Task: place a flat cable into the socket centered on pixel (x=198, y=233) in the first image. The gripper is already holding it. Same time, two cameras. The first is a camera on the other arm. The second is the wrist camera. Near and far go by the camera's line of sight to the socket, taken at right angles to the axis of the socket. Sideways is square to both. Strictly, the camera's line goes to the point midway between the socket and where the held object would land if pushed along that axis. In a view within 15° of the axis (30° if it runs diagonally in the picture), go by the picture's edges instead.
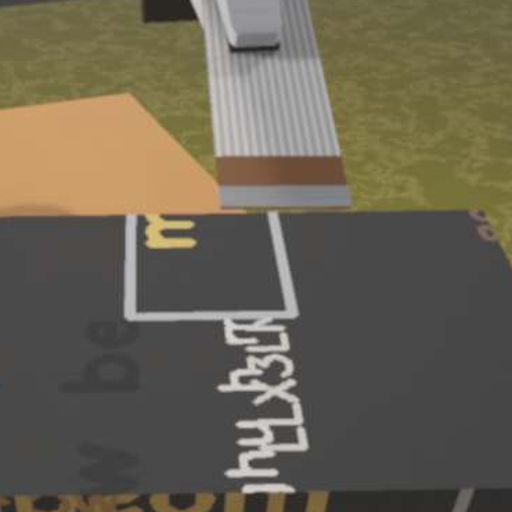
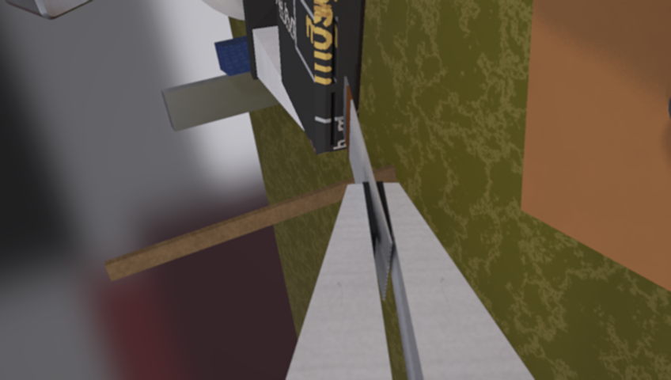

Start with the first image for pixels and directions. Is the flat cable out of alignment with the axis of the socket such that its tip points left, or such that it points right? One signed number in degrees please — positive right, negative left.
-2
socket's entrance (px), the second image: (334, 52)
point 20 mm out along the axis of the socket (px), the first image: (191, 151)
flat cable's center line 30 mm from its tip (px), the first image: (264, 69)
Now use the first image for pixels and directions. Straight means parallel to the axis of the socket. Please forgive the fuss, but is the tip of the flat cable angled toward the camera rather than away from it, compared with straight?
No
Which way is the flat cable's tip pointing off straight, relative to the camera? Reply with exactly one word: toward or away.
away
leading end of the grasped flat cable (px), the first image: (285, 208)
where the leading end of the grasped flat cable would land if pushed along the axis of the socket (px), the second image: (336, 92)
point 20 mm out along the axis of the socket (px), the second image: (363, 95)
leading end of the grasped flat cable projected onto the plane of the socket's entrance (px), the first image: (292, 236)
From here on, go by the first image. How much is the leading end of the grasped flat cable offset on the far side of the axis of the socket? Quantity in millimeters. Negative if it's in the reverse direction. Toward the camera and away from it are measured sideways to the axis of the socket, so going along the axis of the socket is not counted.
+3.0
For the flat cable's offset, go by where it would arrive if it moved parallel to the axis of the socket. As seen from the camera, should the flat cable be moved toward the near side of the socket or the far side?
near
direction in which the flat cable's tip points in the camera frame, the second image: [-0.14, -0.70, 0.70]
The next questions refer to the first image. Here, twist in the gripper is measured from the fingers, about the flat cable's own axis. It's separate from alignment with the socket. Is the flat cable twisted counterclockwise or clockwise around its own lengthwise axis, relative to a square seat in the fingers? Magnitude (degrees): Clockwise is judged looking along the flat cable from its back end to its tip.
clockwise, 1°
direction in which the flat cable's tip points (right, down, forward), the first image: [0.02, 0.79, -0.61]
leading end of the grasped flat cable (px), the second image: (344, 106)
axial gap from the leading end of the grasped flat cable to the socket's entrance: 6.4 mm
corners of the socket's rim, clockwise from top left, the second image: (333, 17), (338, 17), (336, 83), (332, 84)
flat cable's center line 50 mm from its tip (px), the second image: (383, 259)
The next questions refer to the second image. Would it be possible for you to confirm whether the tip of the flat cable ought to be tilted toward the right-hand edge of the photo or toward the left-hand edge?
It ought to be tilted toward the left-hand edge.
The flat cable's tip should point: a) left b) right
a
